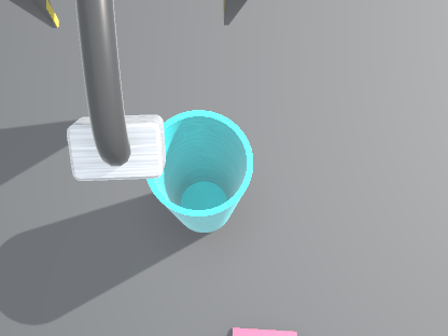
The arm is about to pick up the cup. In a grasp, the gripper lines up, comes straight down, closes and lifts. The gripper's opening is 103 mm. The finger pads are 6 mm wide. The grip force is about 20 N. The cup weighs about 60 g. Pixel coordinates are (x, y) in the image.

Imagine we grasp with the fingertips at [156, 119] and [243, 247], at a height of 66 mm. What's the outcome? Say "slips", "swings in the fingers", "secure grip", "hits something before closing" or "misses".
secure grip
